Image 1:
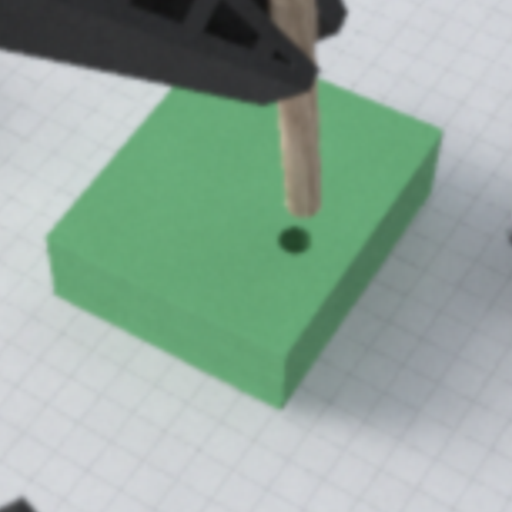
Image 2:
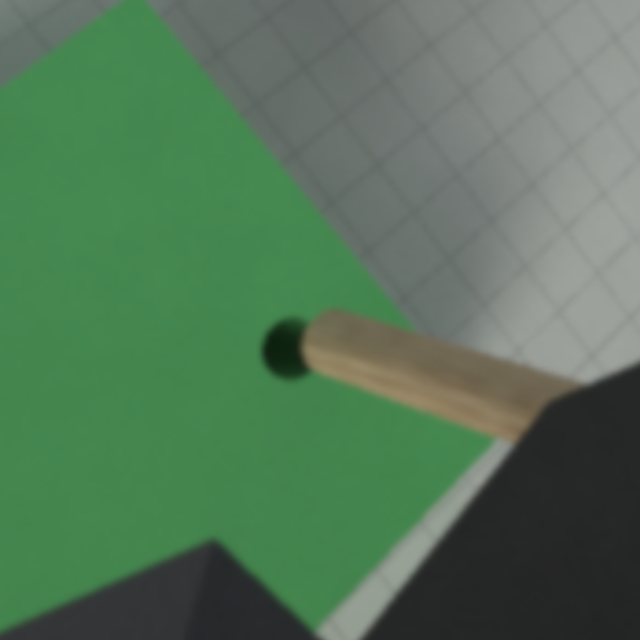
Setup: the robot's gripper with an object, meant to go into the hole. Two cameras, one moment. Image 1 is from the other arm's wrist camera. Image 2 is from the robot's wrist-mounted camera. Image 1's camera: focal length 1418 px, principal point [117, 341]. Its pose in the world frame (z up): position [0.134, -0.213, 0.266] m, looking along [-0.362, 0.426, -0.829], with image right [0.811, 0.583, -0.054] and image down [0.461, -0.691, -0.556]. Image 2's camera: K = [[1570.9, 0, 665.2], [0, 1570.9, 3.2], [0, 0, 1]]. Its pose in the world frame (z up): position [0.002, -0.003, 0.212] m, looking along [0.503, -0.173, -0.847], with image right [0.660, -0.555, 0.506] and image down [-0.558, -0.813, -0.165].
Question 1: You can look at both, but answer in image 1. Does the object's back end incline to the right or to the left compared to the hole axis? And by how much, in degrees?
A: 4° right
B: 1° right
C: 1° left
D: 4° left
D

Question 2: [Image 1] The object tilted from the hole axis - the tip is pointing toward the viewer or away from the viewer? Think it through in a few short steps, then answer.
Tip at [304, 202]
50 mm back along its center line: [296, 76]
If it were straight, that would be at [319, 25]
The difference has a component of 46.6 px toward the viewer
At about 4.02 px/mm, that's 46.6 / 4.02 = 11.6 mm
Its back end leans asin(11.6 / 50) = 13° that way, so its tip points away from the viewer
=> Away

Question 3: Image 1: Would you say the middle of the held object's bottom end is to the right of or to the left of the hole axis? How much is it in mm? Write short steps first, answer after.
Tip at [304, 202], hole at [295, 240]
Gap along the axis ≈ 13.0 mm
Pushed straight in, it lands at [300, 240]
Its miss has a component of 5.6 px to the right
Scale that way ≈ 4.67 px/mm
Offset = 5.6 / 4.67 = 1.2 mm
=> 1.2 mm right
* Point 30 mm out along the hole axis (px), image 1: [302, 147]
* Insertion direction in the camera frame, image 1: [0.05, 0.56, 0.83]
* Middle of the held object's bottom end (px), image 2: [331, 341]
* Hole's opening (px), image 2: [292, 348]
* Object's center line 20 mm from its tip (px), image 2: [426, 373]
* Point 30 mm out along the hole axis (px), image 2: [379, 354]
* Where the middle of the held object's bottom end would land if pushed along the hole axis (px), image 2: [296, 339]
